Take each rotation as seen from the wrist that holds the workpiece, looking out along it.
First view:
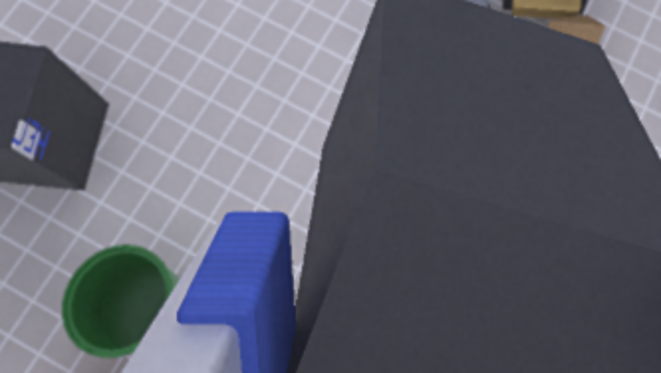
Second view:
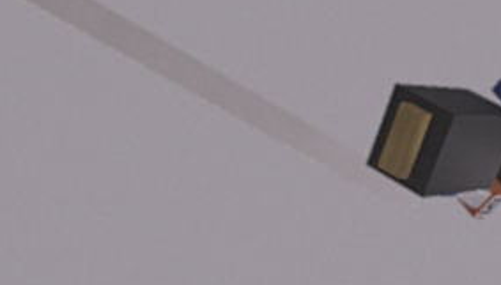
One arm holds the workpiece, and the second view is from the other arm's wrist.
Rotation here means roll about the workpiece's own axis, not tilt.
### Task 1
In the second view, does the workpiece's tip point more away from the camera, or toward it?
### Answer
toward
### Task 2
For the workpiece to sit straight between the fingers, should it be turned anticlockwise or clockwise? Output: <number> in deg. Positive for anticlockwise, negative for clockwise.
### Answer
+20.8
